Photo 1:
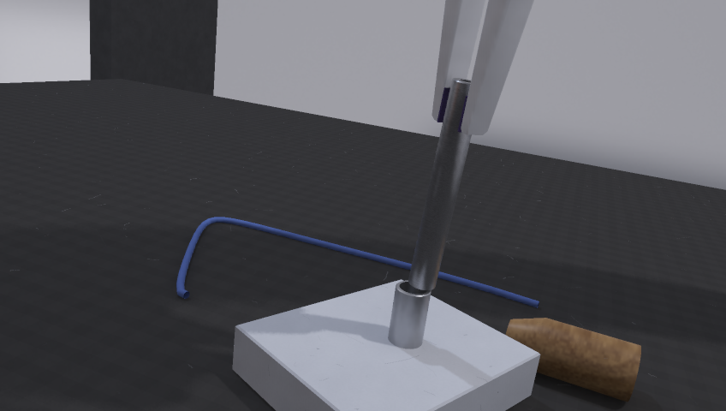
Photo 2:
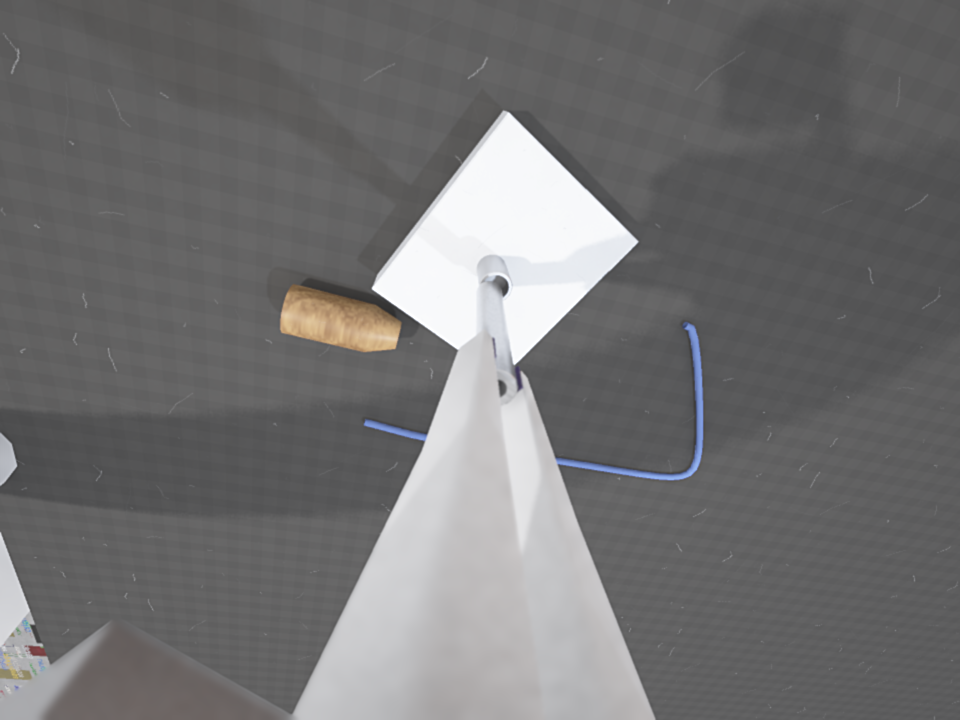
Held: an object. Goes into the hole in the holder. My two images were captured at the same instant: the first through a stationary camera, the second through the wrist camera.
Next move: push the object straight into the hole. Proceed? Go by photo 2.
No. Tilt the object's back end 5° away from the viewer, pivoting on its tip. Move the object 4 mm to the right and 2 mm toward the viewer. Then slide it straight in.
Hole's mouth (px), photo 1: [413, 287]
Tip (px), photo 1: [421, 283]
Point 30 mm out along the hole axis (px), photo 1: [423, 225]
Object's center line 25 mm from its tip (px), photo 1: [433, 233]
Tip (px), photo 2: [489, 293]
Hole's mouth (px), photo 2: [495, 287]
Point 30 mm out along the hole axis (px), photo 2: [502, 313]
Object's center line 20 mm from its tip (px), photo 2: [490, 307]
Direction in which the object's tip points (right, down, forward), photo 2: [0.00, -0.44, 0.90]
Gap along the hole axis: 2 mm
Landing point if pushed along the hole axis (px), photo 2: [488, 292]
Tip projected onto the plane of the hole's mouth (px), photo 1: [421, 286]
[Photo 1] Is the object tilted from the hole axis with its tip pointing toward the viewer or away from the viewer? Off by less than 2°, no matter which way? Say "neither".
Away
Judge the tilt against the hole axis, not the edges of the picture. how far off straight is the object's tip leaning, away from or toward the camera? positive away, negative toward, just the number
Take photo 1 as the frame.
+4°
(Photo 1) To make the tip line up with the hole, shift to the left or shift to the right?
Left
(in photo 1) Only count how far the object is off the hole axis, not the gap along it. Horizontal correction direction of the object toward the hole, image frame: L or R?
L
